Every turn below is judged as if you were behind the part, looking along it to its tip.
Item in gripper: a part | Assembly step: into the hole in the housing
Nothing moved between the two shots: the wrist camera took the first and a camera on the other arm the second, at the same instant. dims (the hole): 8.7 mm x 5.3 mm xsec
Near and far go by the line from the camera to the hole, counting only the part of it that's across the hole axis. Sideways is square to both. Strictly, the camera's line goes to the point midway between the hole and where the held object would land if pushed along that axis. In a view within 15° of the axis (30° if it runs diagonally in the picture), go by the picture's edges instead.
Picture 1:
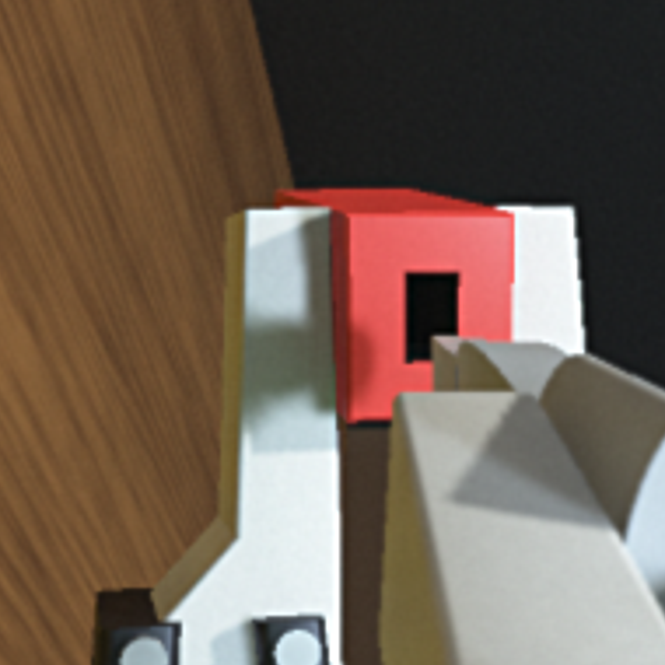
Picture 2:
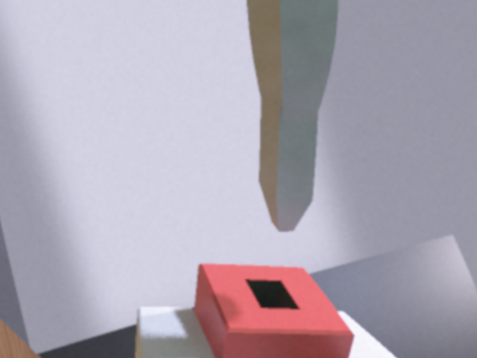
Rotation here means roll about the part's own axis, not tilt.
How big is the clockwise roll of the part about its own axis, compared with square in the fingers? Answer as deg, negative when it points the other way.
-0.1
